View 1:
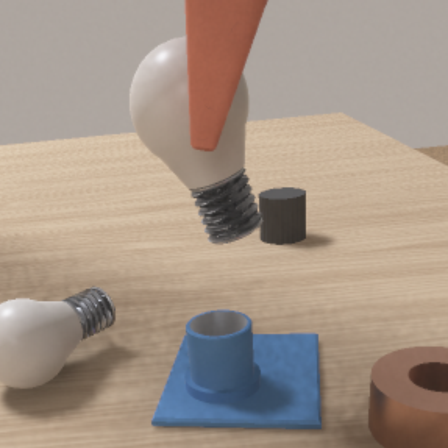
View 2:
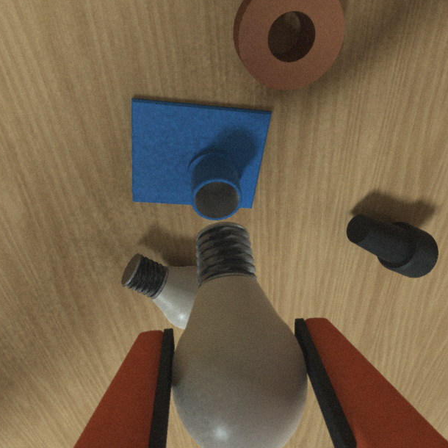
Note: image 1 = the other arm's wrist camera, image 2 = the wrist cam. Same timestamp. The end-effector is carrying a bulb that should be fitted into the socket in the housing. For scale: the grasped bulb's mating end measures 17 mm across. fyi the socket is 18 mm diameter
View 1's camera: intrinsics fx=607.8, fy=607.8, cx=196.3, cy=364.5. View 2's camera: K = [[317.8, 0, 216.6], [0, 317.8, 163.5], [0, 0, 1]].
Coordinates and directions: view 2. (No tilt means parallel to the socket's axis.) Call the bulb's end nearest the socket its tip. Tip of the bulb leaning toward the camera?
Yes
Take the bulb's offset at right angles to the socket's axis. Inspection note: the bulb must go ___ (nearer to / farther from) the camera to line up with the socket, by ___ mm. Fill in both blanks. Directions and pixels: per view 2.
Farther from, 7.0 mm
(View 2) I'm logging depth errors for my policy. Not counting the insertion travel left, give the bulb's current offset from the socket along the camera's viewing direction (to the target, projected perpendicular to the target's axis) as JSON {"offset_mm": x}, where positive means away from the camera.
{"offset_mm": -7.0}
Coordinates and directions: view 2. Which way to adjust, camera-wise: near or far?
Far.
